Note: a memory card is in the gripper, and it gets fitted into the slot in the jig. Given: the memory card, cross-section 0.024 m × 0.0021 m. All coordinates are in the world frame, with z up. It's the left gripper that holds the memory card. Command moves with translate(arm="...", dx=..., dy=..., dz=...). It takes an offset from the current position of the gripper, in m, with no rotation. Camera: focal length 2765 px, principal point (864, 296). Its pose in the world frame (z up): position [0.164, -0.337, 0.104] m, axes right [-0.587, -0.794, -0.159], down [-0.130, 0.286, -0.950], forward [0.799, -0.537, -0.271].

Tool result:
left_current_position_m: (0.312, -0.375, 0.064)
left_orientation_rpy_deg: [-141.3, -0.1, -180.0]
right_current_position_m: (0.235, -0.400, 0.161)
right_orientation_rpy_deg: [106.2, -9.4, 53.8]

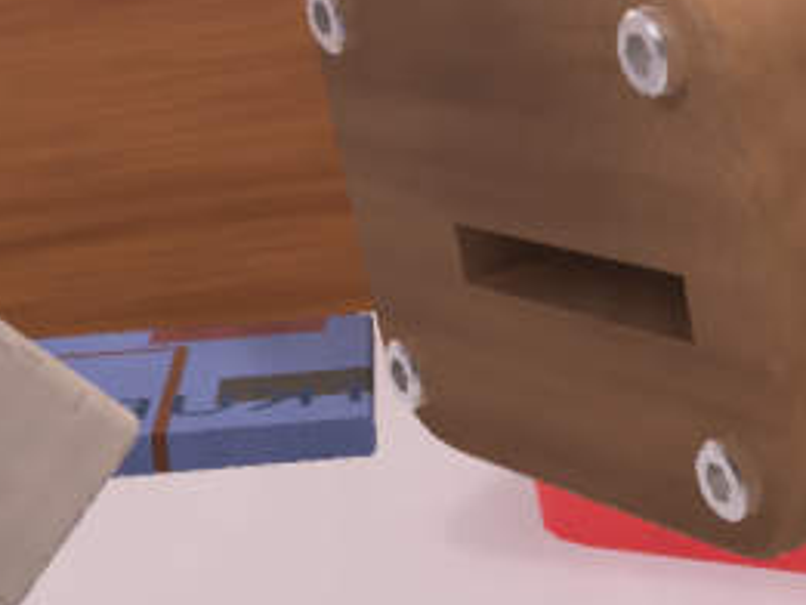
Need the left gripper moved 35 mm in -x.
translate(arm="left", dx=-0.035, dy=0.000, dz=0.000)
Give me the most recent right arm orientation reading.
[106.2, -9.4, 53.8]
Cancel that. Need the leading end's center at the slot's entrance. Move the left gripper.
translate(arm="left", dx=-0.003, dy=-0.012, dz=0.003)
